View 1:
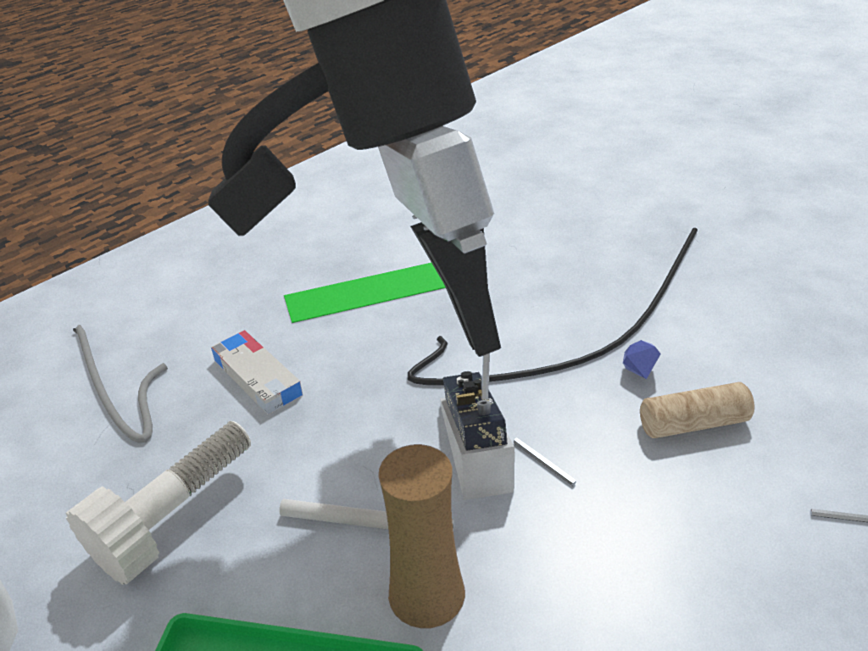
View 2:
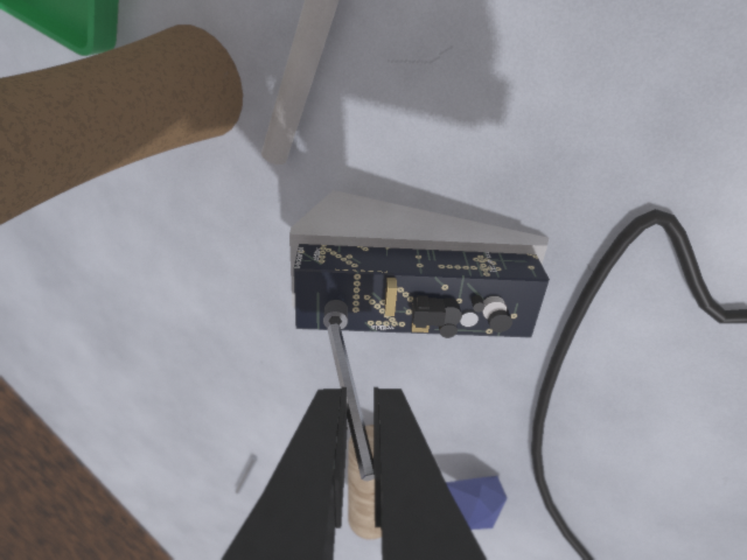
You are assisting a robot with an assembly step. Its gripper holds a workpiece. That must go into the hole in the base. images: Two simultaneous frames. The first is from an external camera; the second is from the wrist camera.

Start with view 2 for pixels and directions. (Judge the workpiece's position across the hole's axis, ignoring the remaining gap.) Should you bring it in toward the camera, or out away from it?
In toward the camera

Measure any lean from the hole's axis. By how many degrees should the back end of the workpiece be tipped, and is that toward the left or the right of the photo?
14°, toward the left.

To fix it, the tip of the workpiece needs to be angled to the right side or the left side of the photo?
It needs to be angled to the right side.

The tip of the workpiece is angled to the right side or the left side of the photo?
It is angled to the left side.

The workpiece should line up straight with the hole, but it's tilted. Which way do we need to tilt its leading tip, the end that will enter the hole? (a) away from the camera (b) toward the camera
a
